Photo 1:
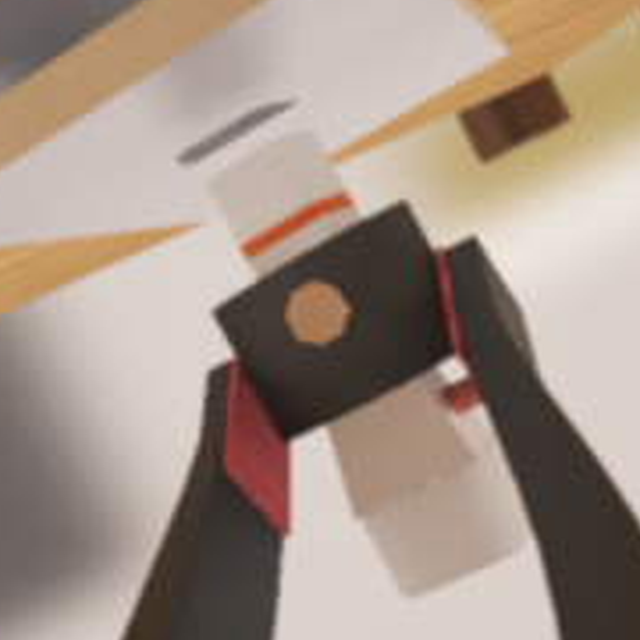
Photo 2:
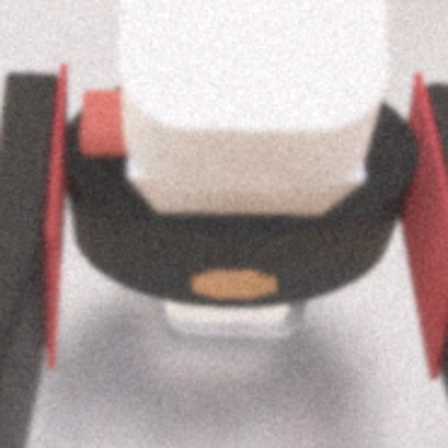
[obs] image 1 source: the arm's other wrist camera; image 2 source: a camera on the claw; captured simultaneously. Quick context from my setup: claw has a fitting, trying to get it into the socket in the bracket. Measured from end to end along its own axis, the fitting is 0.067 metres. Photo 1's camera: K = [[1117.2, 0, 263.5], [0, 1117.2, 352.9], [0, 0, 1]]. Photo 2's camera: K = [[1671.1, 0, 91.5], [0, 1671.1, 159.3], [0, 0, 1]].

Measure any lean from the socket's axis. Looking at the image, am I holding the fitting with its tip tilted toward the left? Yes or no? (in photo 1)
Yes

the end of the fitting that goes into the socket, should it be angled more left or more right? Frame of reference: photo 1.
right

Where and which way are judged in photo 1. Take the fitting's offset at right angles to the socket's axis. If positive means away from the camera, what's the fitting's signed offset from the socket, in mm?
-2 mm

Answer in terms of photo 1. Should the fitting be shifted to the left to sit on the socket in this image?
Yes

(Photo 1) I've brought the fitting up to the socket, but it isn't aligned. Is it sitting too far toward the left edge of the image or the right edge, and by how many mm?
The right edge, 1 mm

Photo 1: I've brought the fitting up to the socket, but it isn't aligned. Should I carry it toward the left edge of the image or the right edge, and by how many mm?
The left edge, 1 mm
